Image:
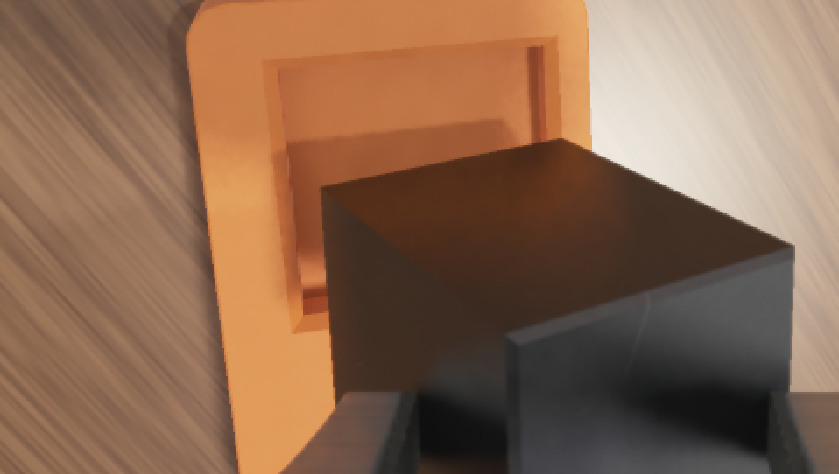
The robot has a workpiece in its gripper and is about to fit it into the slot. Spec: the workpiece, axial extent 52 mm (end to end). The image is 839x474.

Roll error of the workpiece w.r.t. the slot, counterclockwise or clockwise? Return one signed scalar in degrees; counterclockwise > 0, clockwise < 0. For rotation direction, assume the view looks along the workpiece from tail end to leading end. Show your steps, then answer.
Across its leading end, its midline runs from [332, 313] to [555, 253]
Matched to the slot, that would run from [333, 317] to [555, 250]
So it's rolled about 2° clockwise
So: -2

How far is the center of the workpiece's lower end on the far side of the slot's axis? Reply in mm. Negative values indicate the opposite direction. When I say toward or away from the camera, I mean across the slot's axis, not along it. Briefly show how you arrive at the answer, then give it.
Leading end at [450, 282], slot at [424, 185]
Gap along the axis ≈ 18.2 mm
Pushed straight in, it lands at [437, 233]
Its miss has a component of 50.3 px away from the camera
Scale that way ≈ 5.81 px/mm
Offset = 50.3 / 5.81 = 8.7 mm
So: 8.7

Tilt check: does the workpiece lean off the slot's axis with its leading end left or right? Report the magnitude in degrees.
20° left
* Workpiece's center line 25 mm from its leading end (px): [538, 351]
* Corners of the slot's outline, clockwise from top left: [276, 72], [545, 48], [555, 286], [303, 321]
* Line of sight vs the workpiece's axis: 35°
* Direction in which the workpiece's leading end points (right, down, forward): [-0.55, -0.19, 0.81]
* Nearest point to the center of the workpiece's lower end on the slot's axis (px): [436, 229]
